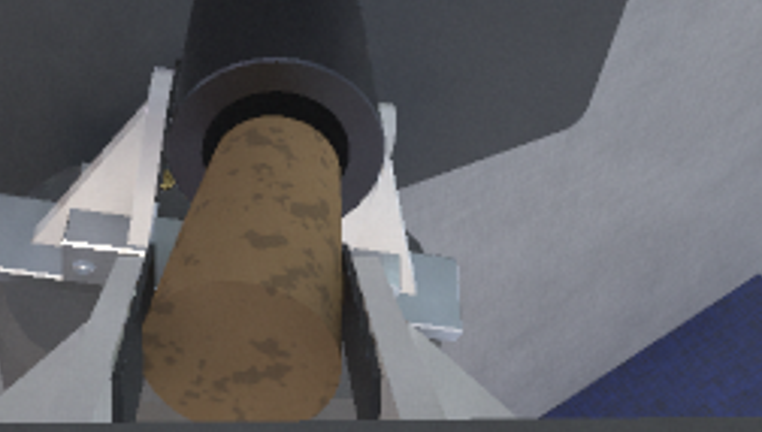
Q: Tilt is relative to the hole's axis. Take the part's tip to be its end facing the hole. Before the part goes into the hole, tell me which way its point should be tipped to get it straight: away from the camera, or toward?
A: Toward
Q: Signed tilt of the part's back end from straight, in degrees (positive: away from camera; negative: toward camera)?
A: -3°
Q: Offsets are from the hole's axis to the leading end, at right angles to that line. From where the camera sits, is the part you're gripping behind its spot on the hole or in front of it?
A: Behind
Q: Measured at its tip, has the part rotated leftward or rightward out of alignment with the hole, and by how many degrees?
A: Rightward, 6°
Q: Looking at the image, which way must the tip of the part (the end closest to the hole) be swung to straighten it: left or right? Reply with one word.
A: left
